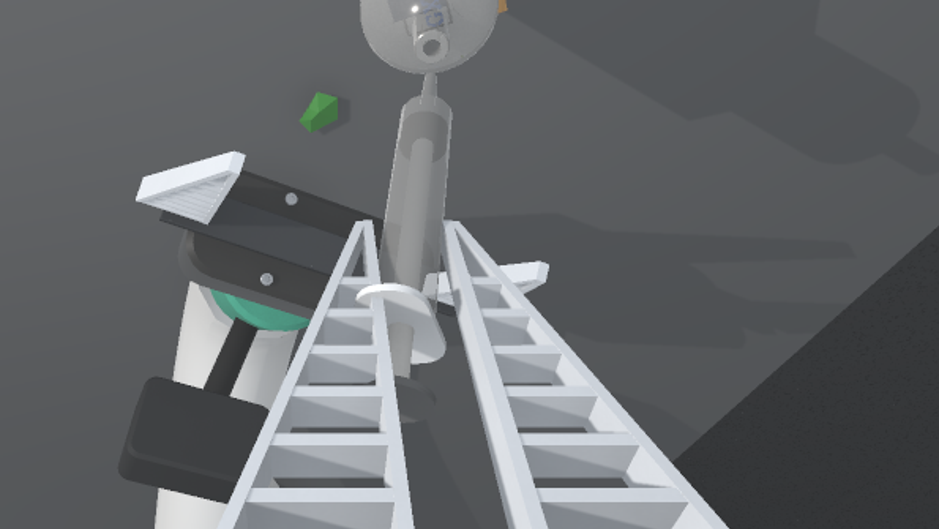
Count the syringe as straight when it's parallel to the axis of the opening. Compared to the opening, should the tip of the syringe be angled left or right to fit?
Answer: Left.
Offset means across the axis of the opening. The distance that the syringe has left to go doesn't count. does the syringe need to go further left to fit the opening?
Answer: no
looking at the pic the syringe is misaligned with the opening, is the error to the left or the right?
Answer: to the left
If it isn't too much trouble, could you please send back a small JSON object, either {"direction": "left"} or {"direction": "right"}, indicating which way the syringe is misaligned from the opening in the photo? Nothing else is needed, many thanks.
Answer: {"direction": "left"}
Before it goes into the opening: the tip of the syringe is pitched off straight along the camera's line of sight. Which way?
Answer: Toward the lens
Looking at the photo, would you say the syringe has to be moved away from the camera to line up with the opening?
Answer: No
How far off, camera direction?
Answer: 4 mm too far from the camera.
